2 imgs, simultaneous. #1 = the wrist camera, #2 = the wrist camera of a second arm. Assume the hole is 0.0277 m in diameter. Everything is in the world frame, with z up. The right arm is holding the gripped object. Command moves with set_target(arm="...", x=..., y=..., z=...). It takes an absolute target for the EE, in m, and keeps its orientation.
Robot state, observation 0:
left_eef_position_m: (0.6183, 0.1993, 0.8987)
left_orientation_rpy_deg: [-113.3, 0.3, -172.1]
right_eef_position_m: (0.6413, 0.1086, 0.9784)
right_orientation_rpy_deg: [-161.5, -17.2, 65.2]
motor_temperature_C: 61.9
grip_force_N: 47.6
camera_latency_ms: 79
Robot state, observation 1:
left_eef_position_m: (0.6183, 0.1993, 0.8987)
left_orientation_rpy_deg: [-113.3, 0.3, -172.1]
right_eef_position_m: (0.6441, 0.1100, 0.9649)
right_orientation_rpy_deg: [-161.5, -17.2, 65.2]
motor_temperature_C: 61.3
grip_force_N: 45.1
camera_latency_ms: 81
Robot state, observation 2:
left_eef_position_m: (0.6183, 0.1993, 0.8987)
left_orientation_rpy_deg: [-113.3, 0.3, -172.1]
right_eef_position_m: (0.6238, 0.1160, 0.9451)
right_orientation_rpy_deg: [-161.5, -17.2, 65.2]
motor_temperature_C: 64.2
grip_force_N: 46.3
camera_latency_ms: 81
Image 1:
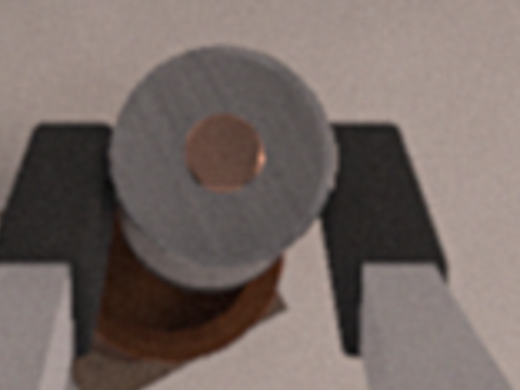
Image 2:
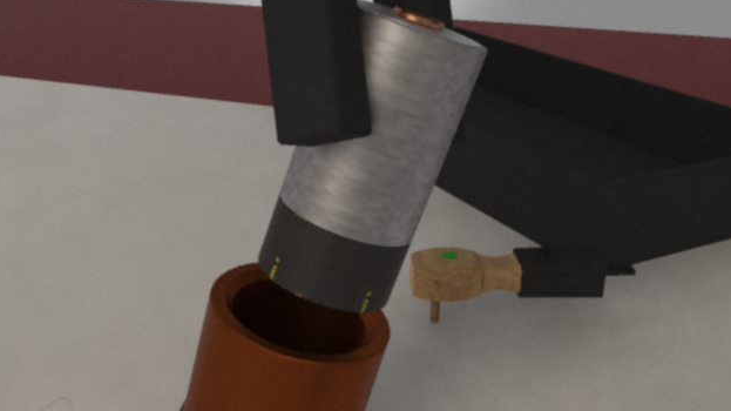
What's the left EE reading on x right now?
0.6183 m

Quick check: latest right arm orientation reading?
[-161.5, -17.2, 65.2]
